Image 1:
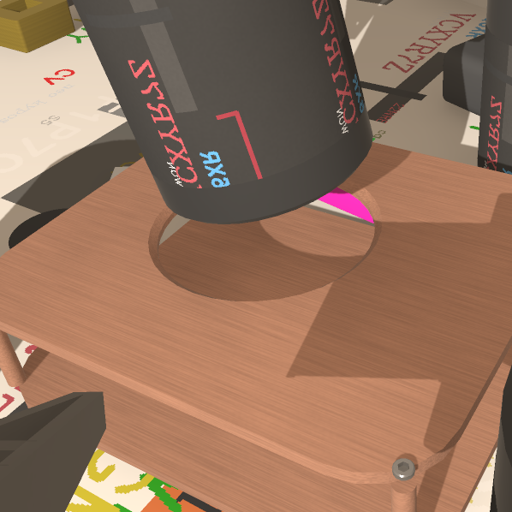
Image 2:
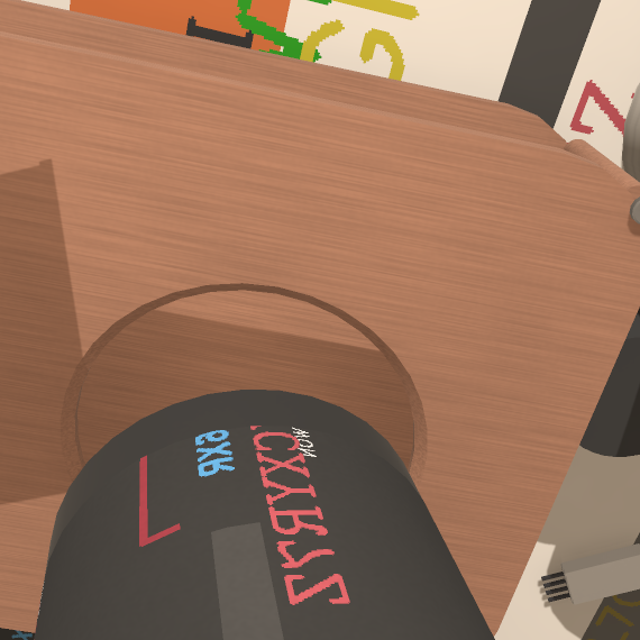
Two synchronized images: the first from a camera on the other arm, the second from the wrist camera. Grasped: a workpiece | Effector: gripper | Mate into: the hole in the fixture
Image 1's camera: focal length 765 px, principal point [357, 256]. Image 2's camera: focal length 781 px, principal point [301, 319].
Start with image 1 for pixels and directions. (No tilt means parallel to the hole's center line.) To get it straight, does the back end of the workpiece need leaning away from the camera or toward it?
Toward the camera

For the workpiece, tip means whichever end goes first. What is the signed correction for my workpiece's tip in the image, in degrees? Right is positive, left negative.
-10°

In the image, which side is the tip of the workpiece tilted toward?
Right

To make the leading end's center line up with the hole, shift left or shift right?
Left

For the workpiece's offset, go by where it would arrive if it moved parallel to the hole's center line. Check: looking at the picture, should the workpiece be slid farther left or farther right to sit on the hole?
Farther left

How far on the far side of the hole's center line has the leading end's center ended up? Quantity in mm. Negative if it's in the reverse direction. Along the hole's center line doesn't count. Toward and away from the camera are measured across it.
7

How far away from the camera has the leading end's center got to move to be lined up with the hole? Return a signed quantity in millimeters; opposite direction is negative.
-7

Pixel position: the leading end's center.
[268, 164]

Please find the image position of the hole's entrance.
[266, 224]

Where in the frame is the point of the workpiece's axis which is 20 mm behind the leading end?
[245, 97]

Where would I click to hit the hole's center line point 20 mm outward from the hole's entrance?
[257, 161]

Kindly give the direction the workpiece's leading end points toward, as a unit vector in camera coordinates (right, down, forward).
[0.23, 0.78, 0.58]

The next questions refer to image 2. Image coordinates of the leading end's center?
[240, 541]

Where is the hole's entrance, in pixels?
[244, 450]

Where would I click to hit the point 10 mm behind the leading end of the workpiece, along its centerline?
[247, 586]

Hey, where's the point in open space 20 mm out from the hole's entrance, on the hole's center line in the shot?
[233, 529]

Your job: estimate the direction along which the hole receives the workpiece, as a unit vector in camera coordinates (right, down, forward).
[0.01, -0.44, 0.90]

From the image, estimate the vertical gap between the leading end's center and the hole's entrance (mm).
15

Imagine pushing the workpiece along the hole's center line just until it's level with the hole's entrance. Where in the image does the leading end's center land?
[247, 484]

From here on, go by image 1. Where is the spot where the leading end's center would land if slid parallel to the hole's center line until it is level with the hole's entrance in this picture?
[274, 210]

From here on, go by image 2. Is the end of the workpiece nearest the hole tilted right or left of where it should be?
left

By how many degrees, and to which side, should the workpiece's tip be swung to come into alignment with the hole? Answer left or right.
11 degrees, right

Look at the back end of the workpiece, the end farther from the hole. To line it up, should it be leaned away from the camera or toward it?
Away

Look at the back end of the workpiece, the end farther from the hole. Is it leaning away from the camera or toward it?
Toward it
